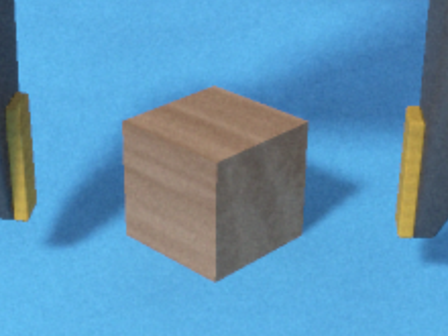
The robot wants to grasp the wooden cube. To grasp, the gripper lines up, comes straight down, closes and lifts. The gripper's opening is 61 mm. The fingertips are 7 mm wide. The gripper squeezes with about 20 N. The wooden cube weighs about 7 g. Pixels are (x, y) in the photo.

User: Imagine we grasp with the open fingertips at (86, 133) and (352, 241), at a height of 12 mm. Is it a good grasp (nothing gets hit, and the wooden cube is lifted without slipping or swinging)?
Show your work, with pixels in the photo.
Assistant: Way in: clear.
The fingers overlap it by 11 mm from their tips.
Width at the pads: 22 mm
Once gripped, the pads press on it head-on.
Weight: about 7 g
Center of mass: (214, 179), 3 mm horizontally from the middle of where it's gripped
The pads can hold that.
Answer: Yes.
